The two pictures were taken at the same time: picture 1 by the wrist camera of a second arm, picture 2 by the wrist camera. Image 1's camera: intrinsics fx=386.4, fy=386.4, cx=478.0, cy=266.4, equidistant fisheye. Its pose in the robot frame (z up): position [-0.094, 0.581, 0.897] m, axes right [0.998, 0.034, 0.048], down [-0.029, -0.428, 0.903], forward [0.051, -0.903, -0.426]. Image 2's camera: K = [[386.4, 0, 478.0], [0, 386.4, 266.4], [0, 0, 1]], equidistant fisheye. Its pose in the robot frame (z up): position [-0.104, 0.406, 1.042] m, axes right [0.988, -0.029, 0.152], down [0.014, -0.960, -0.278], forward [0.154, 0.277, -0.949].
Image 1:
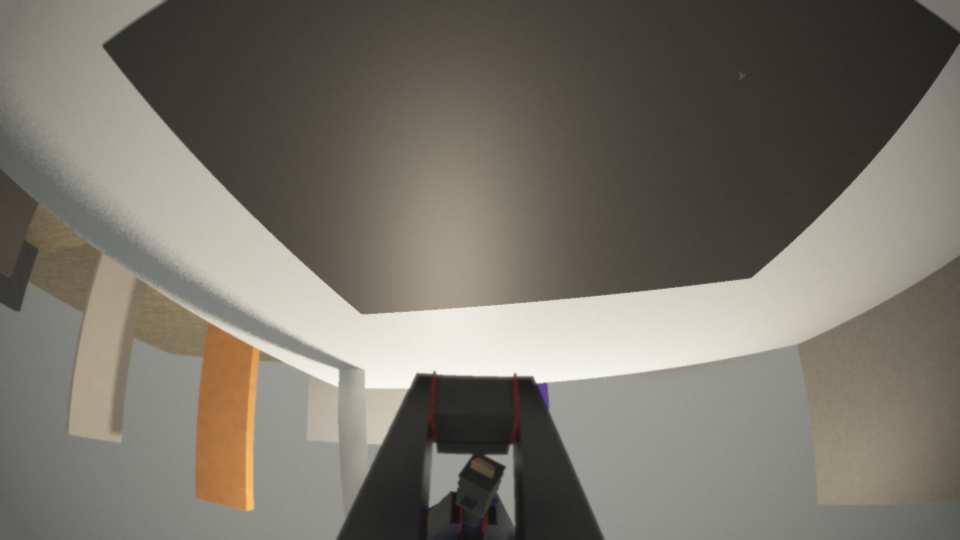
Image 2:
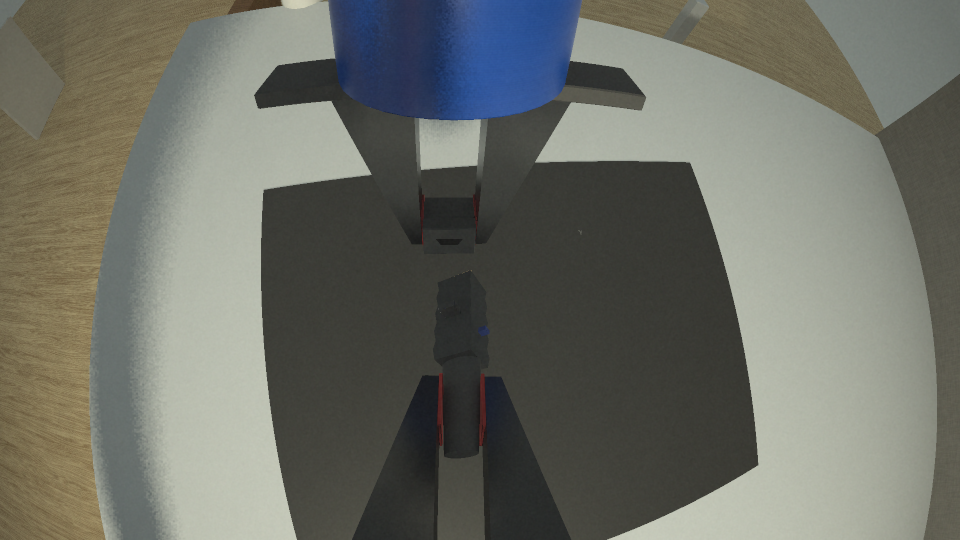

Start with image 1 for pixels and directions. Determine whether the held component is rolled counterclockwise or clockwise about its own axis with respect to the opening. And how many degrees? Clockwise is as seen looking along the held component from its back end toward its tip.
29° counterclockwise
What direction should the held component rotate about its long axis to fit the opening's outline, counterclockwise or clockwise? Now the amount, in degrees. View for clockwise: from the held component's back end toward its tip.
29° clockwise
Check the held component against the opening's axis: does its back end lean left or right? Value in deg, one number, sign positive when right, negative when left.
-3
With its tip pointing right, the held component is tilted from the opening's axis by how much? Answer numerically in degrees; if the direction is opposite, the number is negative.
3
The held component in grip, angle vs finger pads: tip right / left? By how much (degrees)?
0°
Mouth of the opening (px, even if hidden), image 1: [472, 436]
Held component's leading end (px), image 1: [484, 463]
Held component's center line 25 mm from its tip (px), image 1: [478, 490]
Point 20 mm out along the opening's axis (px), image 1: [471, 464]
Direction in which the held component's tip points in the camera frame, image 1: [0.09, -0.82, -0.56]
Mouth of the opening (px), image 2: [449, 242]
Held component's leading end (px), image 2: [462, 275]
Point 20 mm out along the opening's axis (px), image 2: [450, 277]
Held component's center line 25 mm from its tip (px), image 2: [461, 330]
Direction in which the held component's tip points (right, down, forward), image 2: [-0.02, -0.69, 0.72]
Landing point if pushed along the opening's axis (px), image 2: [460, 241]
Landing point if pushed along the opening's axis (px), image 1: [487, 437]
